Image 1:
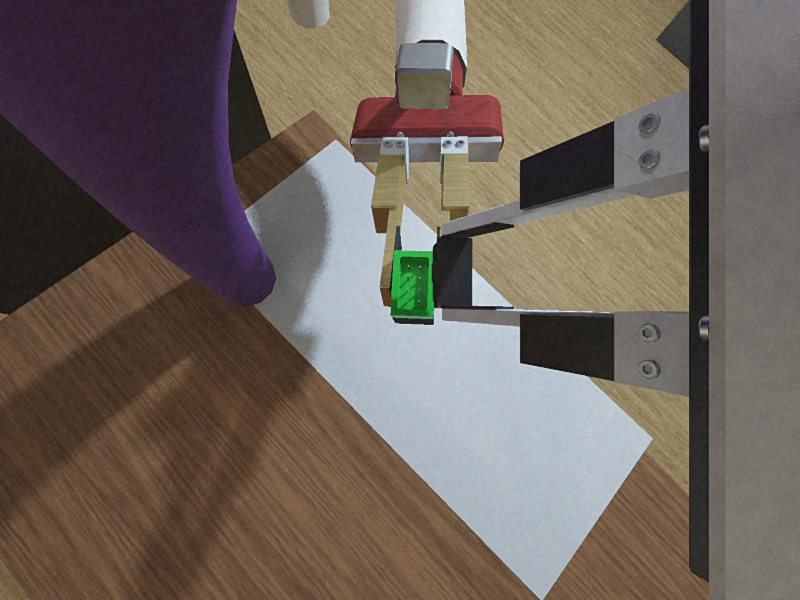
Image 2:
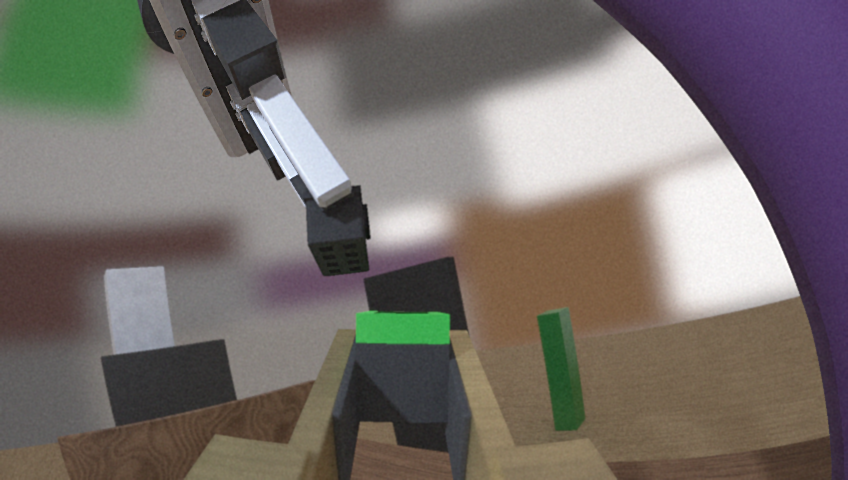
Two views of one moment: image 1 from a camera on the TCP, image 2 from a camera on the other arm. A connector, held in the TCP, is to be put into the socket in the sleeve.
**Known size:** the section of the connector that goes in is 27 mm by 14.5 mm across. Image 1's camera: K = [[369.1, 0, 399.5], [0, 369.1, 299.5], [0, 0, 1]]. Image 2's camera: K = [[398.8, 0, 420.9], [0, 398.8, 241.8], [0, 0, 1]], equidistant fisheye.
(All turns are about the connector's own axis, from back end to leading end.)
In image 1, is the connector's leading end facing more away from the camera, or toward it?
away
